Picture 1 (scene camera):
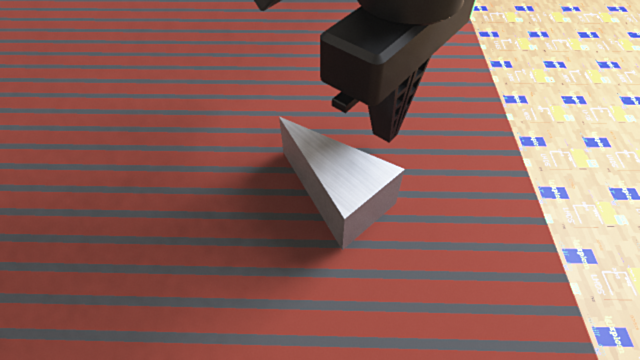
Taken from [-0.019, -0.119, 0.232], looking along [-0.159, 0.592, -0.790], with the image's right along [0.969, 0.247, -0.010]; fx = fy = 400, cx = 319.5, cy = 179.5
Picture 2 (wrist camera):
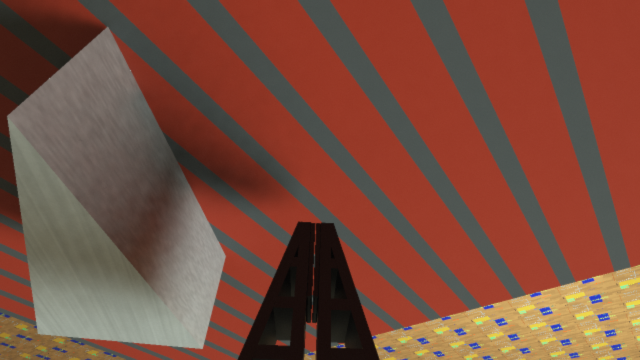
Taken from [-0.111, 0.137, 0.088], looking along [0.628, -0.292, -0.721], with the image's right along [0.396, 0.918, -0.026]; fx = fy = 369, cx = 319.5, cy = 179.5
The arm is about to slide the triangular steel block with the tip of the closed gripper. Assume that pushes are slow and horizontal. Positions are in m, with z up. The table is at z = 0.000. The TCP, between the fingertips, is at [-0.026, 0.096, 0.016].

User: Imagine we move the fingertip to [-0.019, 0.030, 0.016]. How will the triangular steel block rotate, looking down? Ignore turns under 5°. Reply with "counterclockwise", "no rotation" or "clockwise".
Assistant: clockwise

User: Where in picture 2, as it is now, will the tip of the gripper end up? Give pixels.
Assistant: [163, 286]

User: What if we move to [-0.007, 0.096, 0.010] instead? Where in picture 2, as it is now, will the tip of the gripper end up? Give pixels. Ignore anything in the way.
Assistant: [337, 253]

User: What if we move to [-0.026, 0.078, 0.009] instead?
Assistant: [266, 232]
